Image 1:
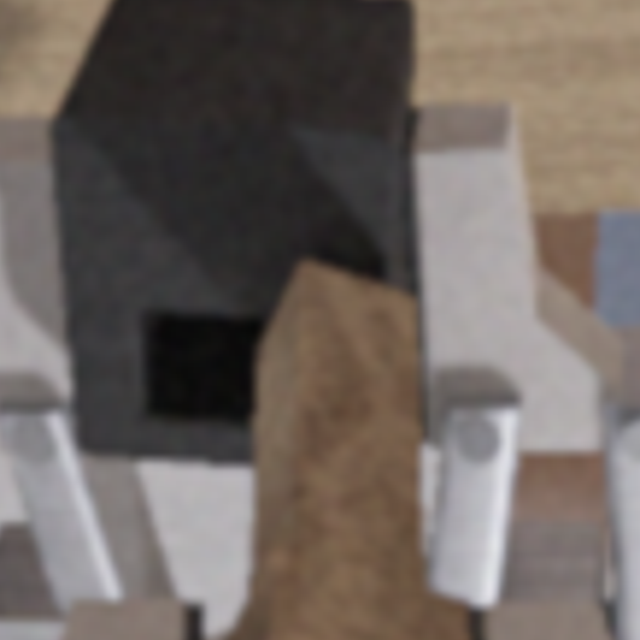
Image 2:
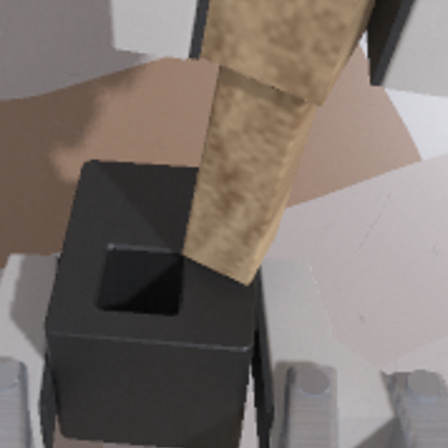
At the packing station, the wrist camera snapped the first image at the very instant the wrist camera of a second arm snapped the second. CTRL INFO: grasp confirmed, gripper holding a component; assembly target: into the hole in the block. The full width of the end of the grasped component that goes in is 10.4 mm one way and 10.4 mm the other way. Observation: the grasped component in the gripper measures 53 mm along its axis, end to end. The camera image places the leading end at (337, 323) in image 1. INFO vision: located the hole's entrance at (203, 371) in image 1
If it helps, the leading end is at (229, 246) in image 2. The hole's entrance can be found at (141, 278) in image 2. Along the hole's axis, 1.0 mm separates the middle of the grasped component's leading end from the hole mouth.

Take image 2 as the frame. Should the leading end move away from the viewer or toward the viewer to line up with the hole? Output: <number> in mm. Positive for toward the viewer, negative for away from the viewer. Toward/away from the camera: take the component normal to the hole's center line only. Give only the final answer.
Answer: 5.8

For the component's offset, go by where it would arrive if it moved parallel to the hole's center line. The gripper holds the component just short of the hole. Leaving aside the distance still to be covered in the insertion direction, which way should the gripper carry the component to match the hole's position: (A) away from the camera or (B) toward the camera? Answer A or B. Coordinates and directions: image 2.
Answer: B

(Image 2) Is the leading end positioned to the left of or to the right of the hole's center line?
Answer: right

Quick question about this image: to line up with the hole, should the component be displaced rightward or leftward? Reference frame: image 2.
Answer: It should be displaced leftward.

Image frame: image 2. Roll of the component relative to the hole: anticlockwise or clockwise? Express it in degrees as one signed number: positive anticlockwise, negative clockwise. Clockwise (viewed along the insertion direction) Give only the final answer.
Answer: -21

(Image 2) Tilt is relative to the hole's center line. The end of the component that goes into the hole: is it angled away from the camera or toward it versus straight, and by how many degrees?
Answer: Away from the camera, 5°

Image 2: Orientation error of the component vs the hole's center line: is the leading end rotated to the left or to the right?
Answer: left

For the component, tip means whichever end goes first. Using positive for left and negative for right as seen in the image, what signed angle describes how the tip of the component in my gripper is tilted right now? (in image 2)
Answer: 6°

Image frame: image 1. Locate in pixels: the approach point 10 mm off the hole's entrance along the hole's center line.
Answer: (183, 438)

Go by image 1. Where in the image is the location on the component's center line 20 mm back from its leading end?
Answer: (336, 481)

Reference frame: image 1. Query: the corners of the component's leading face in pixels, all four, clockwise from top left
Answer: (305, 262), (411, 297), (368, 381), (265, 349)

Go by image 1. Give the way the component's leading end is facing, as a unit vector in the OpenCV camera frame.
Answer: [0.02, -0.67, 0.74]

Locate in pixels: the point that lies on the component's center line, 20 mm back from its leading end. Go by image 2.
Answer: (254, 149)

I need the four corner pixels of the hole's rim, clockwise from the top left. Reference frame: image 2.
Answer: (107, 245), (184, 251), (178, 314), (96, 307)

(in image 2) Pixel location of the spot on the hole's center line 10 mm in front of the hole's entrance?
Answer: (140, 229)

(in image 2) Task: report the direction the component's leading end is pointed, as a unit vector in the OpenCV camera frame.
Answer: [-0.10, 0.64, 0.76]

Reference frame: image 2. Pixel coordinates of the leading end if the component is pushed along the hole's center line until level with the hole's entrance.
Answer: (228, 251)

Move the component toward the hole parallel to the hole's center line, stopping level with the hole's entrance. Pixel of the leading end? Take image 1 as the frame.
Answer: (338, 317)

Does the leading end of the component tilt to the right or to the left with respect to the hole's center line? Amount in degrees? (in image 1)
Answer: left, 7 deg

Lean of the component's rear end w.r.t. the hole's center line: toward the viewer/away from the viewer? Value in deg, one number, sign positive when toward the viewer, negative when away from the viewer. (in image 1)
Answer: -3

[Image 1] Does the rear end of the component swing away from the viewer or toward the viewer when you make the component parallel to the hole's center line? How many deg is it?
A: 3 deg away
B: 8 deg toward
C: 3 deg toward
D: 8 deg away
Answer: C
